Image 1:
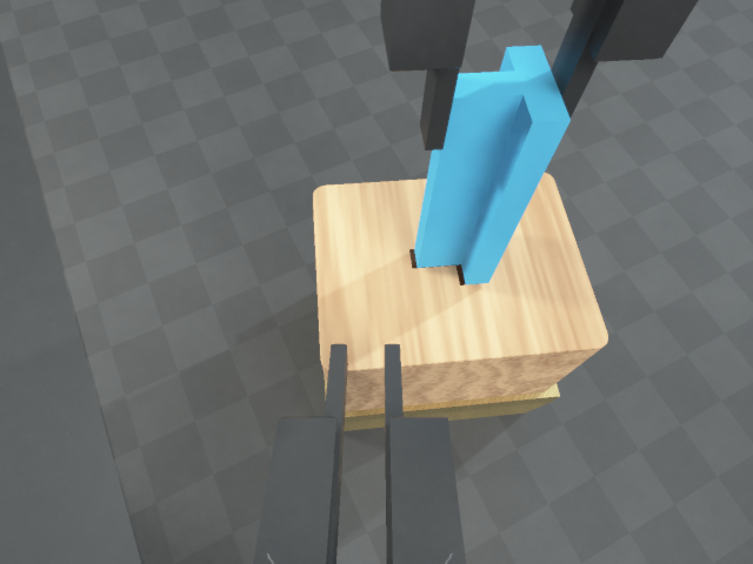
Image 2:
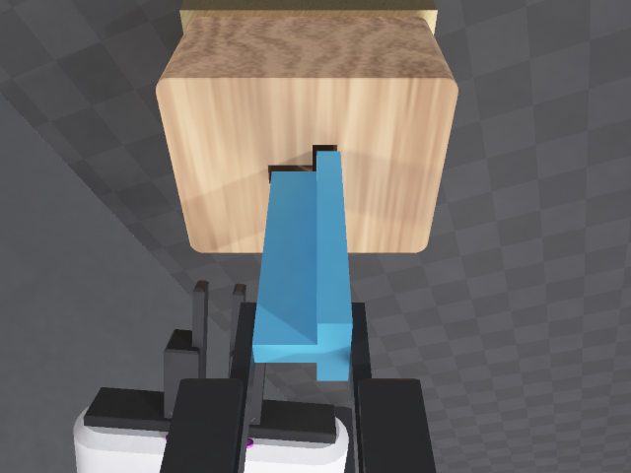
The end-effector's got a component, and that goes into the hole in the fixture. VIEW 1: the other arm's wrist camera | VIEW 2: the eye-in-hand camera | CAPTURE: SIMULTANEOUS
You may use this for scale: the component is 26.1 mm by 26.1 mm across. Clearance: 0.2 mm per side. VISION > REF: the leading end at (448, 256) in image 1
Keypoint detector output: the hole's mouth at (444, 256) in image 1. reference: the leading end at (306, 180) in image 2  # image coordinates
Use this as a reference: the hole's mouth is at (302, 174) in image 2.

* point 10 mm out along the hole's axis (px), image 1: (448, 242)
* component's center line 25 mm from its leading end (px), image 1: (460, 218)
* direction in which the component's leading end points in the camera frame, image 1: [-0.02, 0.46, 0.89]
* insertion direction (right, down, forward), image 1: [-0.02, 0.46, 0.89]
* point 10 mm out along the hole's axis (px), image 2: (301, 189)
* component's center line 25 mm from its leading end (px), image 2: (305, 221)
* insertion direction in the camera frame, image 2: [0.00, -0.67, 0.74]
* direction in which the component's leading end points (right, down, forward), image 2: [0.00, -0.67, 0.74]
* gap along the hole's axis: 2.1 mm
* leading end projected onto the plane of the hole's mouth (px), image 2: (306, 177)
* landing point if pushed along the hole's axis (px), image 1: (448, 258)

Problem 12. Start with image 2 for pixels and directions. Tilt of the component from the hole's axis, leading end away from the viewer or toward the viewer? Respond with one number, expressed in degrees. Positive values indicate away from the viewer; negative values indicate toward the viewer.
0

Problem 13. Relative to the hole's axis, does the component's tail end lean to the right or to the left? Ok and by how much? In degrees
0 degrees

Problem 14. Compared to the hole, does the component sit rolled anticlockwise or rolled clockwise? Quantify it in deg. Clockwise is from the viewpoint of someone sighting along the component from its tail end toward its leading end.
0 degrees

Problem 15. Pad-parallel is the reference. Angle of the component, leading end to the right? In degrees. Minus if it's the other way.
0
